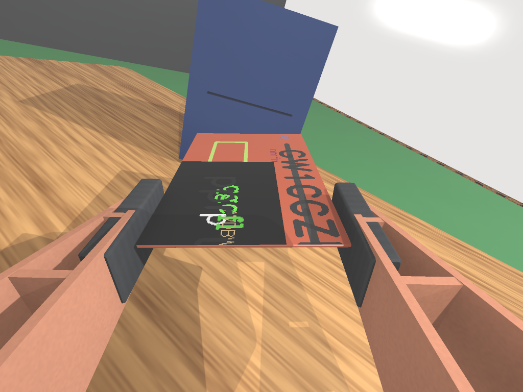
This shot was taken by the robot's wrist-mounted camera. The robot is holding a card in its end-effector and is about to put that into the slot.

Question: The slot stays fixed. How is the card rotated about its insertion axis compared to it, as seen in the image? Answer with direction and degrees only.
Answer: counterclockwise 14.2 degrees
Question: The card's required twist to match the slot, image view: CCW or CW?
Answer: CW
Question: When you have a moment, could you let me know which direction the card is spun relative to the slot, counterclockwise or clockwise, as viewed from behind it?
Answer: Counterclockwise
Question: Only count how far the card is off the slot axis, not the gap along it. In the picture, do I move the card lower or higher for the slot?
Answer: Move it higher in the picture.
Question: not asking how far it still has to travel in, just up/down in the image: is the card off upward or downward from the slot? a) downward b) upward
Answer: a
